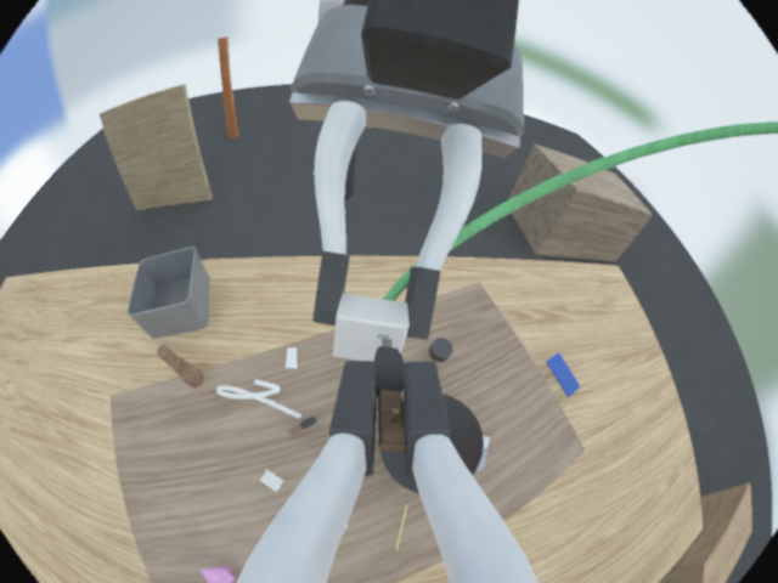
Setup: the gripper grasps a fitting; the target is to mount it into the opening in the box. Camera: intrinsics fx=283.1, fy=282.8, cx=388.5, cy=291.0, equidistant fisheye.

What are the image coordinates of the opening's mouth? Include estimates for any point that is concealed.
[382, 336]
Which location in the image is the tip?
[386, 340]
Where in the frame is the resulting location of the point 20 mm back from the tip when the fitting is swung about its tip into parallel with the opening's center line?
[385, 381]
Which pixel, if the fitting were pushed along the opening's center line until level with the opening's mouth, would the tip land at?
[386, 336]
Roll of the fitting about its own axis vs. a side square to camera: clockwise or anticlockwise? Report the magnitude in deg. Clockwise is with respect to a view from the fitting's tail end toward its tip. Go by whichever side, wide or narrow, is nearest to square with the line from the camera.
Unclear from this view: somewhere between 36° clockwise and 3° anticlockwise. A closer look or another angle would help.
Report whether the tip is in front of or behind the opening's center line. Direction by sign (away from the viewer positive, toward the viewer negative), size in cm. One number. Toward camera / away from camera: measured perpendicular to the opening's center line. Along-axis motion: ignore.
0.01
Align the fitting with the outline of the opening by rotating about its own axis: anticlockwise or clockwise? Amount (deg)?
Hard to tell from this view: somewhere between 8° clockwise and 30° anticlockwise. I'd look again from closer, or from another side.
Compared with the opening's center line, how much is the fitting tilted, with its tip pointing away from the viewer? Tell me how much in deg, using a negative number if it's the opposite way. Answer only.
-1
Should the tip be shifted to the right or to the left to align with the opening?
Left
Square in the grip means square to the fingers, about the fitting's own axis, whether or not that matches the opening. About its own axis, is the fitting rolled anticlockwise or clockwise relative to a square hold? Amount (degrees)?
Can't tell exactly from this view: probably between 34° clockwise and 4° anticlockwise. I'd look again from closer, or from another side.
